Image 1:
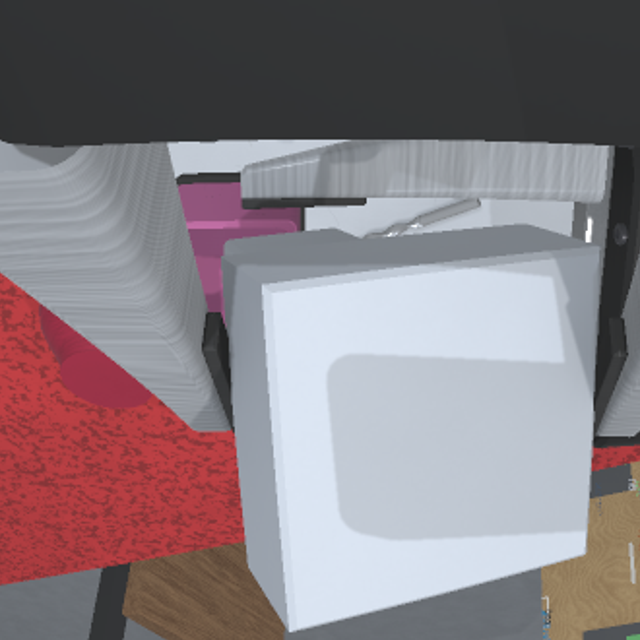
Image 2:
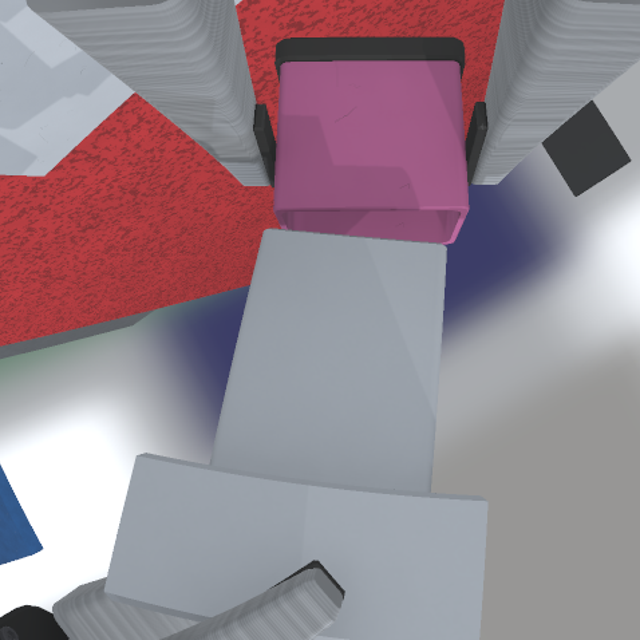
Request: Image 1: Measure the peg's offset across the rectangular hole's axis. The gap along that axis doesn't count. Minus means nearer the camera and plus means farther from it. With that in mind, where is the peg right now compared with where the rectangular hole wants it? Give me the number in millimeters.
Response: -5.4 mm
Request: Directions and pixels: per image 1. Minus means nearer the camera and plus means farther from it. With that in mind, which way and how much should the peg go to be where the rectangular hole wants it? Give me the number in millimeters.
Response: +5.4 mm
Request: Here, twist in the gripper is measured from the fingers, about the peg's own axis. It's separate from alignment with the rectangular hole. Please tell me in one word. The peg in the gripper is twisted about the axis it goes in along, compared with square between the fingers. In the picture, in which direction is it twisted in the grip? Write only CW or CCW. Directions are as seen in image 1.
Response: CCW
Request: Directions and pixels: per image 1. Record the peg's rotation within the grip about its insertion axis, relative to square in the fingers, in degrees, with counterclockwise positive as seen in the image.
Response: +2°
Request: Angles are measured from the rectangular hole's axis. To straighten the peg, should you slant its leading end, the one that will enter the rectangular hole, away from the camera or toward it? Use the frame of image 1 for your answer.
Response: toward
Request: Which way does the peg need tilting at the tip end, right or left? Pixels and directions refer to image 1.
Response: Right
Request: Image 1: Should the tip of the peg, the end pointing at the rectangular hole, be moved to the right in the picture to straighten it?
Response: Yes
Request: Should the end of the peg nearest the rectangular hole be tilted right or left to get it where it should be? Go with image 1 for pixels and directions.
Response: right
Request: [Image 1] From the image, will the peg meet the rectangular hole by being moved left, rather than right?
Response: Yes
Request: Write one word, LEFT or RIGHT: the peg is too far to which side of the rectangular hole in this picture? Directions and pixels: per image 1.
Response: RIGHT
